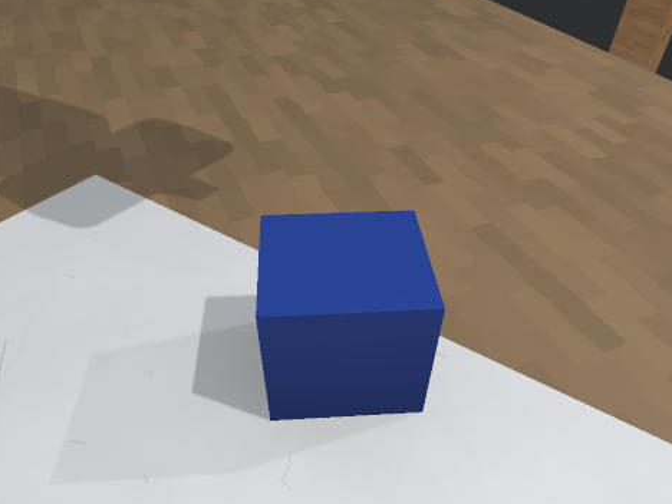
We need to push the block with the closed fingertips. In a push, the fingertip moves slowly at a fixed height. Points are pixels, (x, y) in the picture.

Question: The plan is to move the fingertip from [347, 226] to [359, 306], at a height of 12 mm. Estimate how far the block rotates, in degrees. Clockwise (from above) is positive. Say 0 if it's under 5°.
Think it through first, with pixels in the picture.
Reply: In the picture, it goes mostly down.
The center of mass is at [342, 314]. Projected to the push's height, it's at [342, 340].
The push's line passes right of the center of mass.
Pushing down, right of the center of mass, turns it clockwise.
Answer: 20
